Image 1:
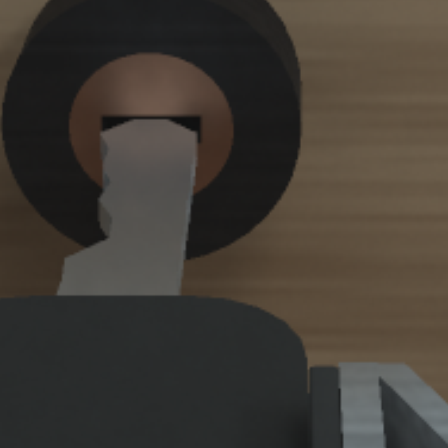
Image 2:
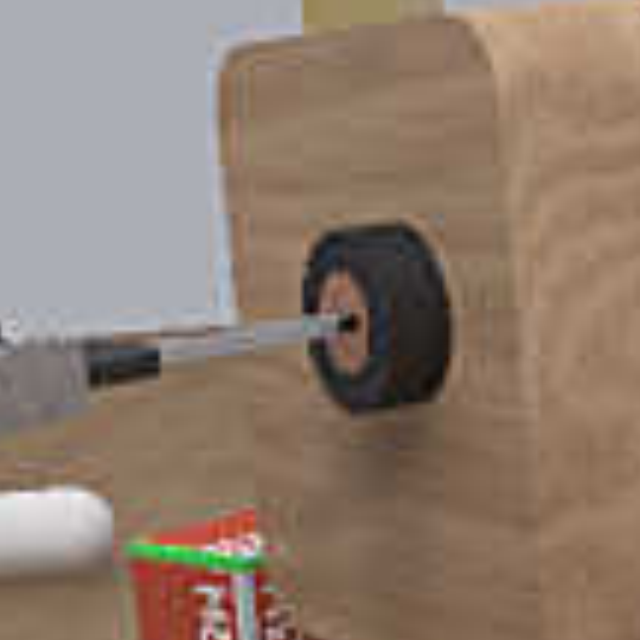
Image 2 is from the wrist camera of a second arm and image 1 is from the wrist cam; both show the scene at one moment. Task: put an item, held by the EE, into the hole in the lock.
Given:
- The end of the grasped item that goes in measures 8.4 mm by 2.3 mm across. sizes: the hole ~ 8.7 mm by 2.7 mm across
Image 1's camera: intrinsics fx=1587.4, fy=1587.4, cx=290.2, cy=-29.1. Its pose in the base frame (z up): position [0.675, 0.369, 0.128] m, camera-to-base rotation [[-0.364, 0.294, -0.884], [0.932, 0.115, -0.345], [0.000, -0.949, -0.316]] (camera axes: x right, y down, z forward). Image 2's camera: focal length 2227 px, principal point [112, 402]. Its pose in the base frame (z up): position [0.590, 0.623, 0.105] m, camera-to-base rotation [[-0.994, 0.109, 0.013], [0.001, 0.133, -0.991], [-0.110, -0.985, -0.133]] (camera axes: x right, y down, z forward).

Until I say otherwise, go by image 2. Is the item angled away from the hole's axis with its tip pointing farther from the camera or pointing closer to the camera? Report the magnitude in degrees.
0°

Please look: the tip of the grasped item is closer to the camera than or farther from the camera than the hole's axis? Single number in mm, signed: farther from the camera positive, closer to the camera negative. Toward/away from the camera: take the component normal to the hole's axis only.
0

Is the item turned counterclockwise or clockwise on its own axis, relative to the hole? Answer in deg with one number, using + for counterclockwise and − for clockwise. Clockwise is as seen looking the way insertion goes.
0

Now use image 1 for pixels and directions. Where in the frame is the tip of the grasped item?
[150, 130]

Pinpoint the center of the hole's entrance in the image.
[151, 129]

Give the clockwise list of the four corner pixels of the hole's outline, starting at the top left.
[101, 115], [200, 115], [201, 143], [102, 143]

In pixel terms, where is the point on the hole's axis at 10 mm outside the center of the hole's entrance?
[141, 180]

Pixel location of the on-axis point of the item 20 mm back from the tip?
[128, 241]

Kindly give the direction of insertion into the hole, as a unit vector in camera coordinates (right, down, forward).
[0.00, -0.32, 0.95]

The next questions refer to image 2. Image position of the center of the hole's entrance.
[344, 322]

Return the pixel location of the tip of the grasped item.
[343, 322]

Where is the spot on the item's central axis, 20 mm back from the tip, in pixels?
[213, 343]

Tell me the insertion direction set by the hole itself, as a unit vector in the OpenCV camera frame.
[0.93, -0.15, 0.35]

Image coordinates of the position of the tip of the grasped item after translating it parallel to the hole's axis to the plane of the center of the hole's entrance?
[344, 322]

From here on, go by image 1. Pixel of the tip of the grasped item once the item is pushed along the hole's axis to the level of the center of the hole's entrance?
[151, 130]
